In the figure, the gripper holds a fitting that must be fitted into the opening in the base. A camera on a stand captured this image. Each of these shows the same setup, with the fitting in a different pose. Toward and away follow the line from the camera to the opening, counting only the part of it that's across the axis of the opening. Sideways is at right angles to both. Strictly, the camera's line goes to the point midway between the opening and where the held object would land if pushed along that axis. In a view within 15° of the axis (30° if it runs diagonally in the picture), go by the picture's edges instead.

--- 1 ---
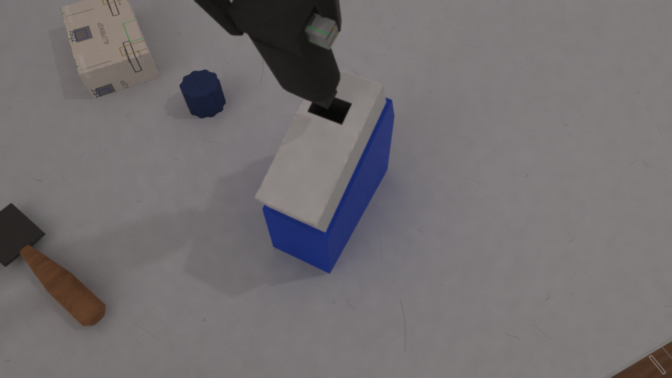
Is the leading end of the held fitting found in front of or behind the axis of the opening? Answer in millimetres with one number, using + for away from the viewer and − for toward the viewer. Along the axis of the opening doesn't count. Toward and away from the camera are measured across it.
2.9
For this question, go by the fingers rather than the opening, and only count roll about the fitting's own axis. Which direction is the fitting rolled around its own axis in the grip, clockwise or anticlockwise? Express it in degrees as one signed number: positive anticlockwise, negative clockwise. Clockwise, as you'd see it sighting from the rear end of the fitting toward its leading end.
-23
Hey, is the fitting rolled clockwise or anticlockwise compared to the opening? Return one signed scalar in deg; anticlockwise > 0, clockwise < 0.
-3
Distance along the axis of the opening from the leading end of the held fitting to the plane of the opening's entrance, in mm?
13.5 mm

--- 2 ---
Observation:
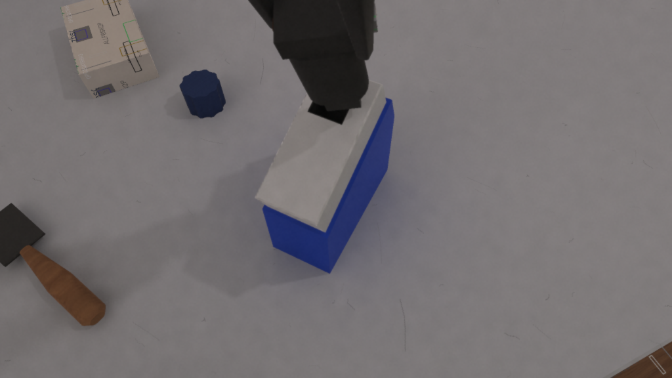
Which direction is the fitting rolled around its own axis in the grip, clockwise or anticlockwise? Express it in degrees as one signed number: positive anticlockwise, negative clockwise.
27
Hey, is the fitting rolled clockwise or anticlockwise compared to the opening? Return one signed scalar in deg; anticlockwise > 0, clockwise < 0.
27
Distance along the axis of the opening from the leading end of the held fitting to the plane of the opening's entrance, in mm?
4.3 mm

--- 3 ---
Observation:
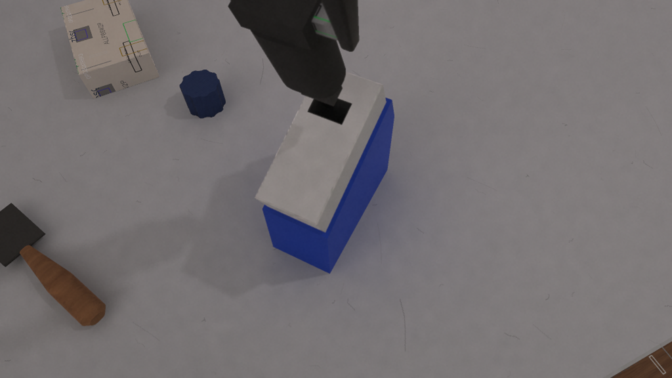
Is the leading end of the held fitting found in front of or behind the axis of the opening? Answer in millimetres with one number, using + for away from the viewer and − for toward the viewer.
-0.4
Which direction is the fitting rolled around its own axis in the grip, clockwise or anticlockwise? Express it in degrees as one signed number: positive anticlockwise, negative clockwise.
2
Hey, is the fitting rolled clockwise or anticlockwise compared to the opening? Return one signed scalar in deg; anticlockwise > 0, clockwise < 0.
0
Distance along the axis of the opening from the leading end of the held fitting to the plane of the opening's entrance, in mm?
19.9 mm
